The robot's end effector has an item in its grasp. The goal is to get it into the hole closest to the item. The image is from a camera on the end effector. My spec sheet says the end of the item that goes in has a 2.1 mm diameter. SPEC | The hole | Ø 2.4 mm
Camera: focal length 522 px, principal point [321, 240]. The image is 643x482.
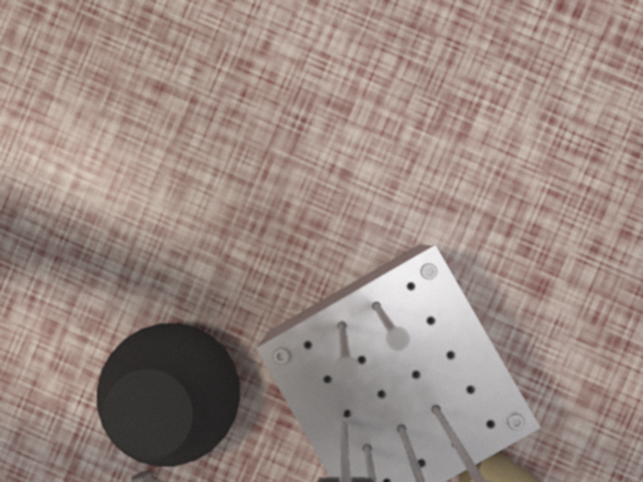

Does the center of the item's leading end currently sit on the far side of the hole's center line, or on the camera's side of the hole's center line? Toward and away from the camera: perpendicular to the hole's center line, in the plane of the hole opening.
Far side
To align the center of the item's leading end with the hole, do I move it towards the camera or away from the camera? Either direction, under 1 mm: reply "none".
Towards
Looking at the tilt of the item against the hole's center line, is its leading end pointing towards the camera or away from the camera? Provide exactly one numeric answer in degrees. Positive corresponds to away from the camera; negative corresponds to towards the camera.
0
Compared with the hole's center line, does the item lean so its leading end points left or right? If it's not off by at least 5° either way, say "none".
none
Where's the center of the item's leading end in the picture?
[343, 421]
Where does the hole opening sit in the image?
[347, 414]
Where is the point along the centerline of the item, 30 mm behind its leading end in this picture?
[345, 465]
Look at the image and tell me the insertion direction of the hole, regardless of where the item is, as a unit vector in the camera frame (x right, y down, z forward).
[0.02, 0.00, 1.00]
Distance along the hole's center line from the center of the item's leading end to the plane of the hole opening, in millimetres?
1.3 mm
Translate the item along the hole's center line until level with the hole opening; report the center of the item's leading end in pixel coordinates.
[343, 419]
